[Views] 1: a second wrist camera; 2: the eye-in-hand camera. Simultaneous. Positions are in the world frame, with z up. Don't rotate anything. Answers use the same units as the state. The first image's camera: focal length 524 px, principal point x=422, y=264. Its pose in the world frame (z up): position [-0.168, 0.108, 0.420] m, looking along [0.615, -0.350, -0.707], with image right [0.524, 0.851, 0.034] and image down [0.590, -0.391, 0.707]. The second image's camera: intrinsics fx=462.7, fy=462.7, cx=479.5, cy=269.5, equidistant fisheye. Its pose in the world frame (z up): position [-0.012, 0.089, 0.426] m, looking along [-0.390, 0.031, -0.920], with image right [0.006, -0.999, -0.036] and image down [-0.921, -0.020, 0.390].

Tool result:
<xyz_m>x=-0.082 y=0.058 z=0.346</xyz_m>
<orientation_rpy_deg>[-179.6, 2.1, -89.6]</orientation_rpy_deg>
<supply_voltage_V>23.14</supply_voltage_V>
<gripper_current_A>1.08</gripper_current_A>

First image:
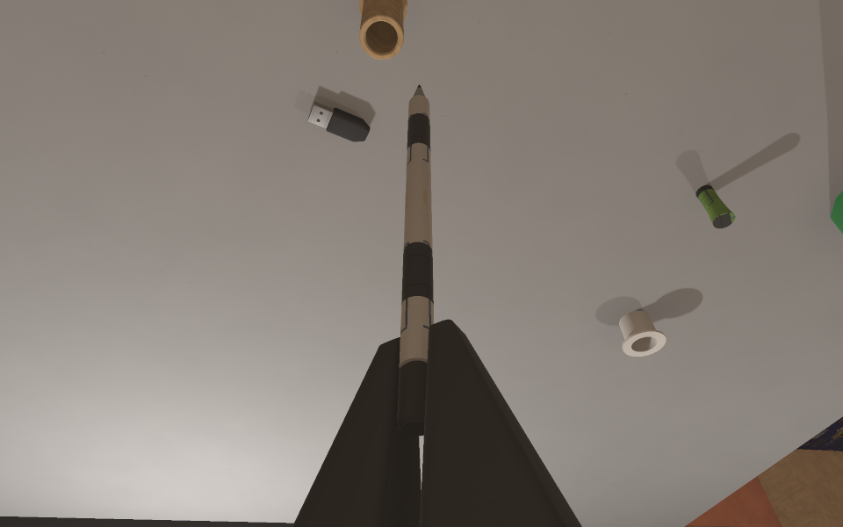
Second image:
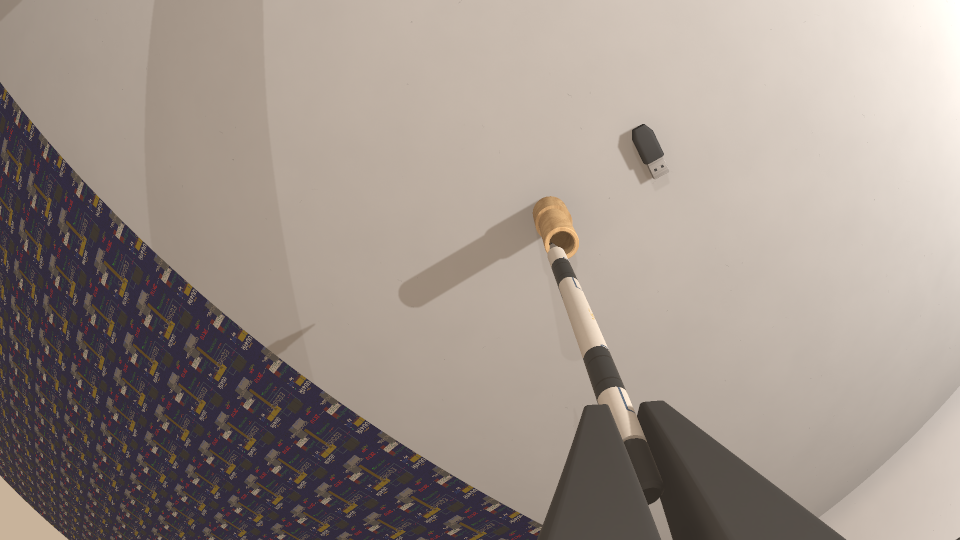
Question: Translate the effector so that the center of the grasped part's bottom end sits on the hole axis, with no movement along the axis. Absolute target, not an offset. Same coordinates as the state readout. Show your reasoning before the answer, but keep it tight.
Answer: Now at x=-0.082 y=0.058 z=0.346
Move by x=-0.012 y=-0.010 z=0.000
x: -0.082 - 0.012 = -0.094
y: 0.058 - 0.010 = 0.048
z: 0.346 + 0.000 = 0.346
Final answer: x=-0.094 y=0.048 z=0.346
